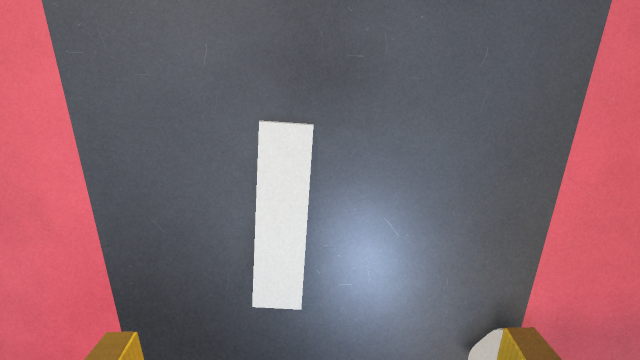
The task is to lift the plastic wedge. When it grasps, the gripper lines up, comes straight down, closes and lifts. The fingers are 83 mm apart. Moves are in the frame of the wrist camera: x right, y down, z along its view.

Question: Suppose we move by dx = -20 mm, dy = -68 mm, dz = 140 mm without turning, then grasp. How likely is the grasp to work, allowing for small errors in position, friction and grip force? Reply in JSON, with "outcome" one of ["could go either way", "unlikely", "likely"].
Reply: {"outcome": "could go either way"}

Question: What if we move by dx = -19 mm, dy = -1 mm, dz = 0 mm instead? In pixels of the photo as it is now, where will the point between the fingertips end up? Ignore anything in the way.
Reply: (238, 355)

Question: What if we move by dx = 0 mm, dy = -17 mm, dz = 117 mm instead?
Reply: (320, 226)
